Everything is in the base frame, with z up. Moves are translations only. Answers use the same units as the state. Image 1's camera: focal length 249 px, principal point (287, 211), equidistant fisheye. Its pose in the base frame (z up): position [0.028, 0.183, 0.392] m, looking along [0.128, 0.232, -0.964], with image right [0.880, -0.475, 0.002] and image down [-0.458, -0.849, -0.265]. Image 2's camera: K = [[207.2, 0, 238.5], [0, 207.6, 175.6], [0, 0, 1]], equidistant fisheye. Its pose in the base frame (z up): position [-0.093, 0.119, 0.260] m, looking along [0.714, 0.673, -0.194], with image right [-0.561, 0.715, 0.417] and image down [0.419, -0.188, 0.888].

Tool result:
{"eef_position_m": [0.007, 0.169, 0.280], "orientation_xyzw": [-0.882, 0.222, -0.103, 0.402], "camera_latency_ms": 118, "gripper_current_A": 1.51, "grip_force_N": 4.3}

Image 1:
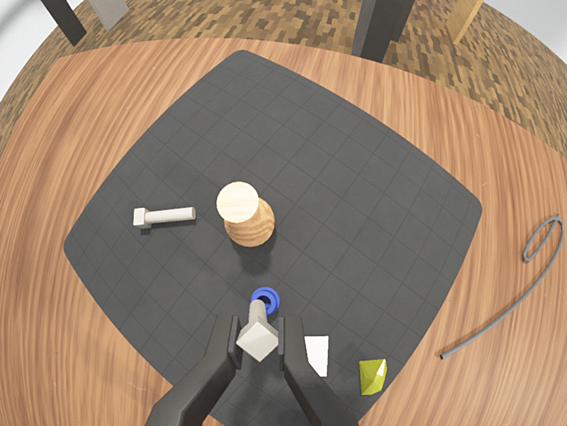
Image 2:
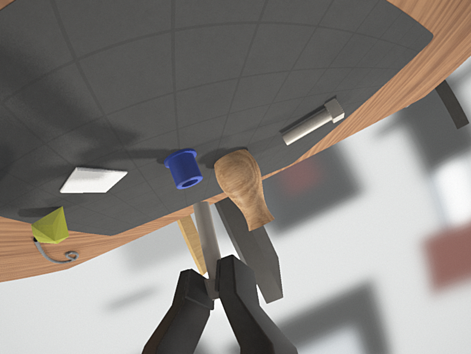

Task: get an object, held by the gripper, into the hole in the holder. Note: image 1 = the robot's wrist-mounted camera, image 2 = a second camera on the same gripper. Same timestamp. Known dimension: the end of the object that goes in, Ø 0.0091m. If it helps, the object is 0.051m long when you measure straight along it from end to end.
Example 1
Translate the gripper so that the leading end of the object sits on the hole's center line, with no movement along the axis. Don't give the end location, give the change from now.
[0.002, 0.000, 0.000]
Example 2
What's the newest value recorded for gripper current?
1.51 A
